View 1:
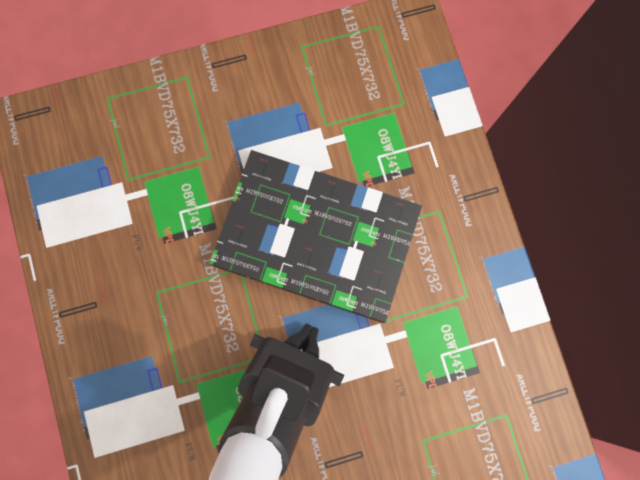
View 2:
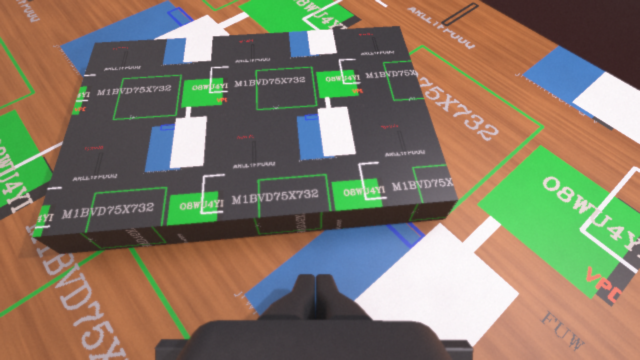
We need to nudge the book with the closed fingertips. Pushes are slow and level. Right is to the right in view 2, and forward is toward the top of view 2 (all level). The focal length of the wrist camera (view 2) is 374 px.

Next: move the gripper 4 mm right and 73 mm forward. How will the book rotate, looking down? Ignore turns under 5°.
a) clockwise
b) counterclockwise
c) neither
b

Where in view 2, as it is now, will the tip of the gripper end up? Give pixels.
(324, 160)

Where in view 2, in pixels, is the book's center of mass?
(254, 123)

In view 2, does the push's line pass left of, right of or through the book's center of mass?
Right of it

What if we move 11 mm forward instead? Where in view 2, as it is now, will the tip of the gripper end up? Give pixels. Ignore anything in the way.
(315, 273)
